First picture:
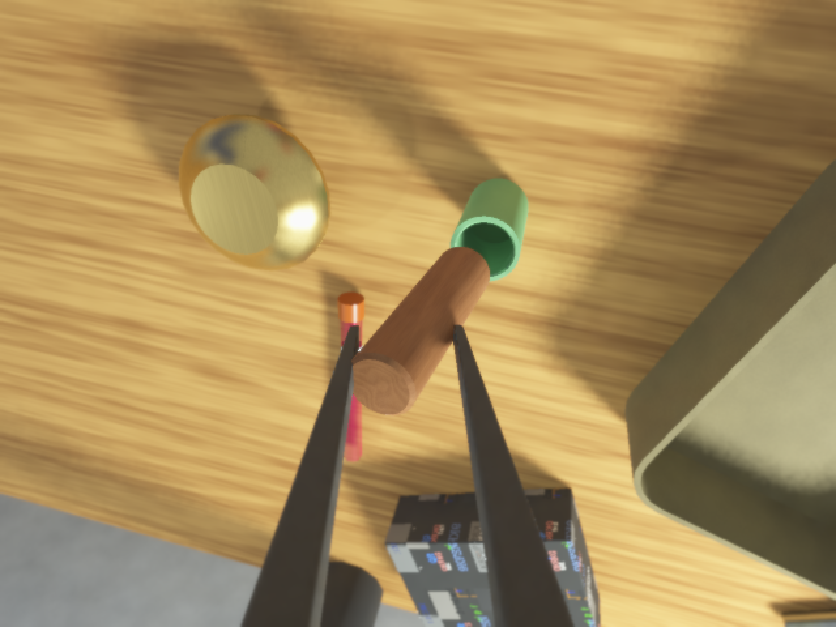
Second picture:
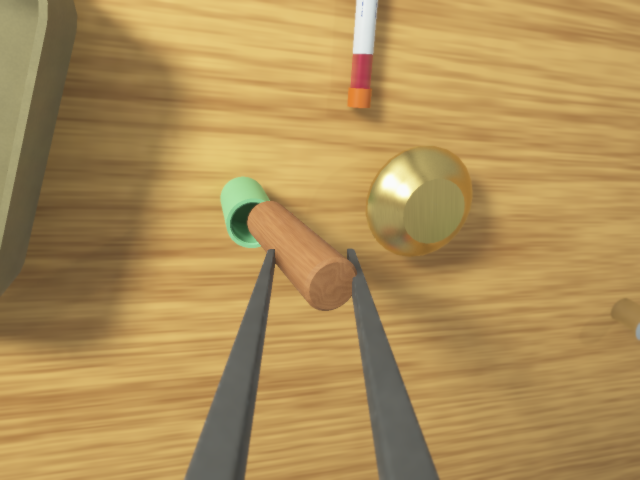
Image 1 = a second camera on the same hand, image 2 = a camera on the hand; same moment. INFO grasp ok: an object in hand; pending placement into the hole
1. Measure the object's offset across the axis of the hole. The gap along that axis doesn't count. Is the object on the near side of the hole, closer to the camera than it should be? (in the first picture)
No

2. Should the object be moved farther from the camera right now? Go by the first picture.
No

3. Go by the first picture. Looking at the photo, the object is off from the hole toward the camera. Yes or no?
No

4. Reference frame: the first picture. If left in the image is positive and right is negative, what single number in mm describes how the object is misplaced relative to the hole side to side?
+3.9 mm

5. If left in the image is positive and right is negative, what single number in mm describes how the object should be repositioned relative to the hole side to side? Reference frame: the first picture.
-3.9 mm

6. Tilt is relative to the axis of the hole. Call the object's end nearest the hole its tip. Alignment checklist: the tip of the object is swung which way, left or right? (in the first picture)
right

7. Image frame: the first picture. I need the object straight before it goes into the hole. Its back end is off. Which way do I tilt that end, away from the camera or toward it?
Toward the camera.

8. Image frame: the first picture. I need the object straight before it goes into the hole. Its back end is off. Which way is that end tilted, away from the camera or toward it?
Away from the camera.
